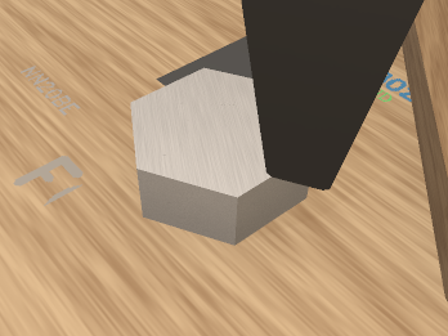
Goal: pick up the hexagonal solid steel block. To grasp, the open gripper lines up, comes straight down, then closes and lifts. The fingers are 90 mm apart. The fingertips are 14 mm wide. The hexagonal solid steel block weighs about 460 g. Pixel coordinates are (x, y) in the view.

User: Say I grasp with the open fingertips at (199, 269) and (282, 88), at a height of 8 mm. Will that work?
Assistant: Yes
